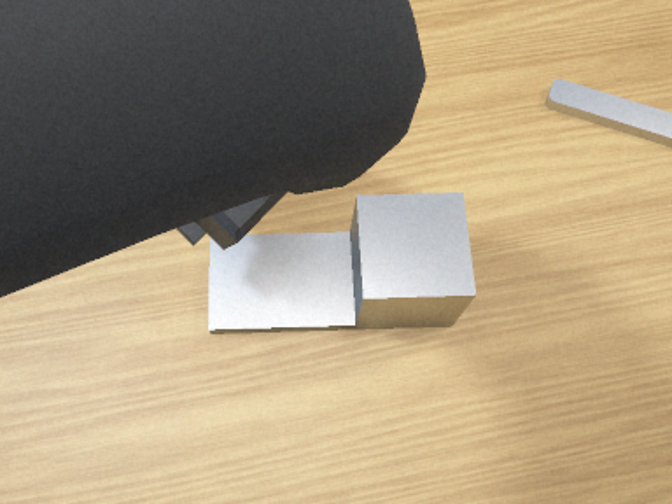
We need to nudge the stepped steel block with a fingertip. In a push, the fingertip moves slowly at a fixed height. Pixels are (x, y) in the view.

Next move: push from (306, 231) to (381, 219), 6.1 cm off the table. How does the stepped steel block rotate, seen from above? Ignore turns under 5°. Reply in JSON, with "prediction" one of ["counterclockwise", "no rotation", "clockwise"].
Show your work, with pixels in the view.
In the view, it goes mostly right.
The center of mass is at (380, 267). Projected to the push's height, it's at (385, 251).
The push's line passes above the center of mass.
Pushing right, above the center of mass, turns it clockwise.
Answer: {"prediction": "clockwise"}
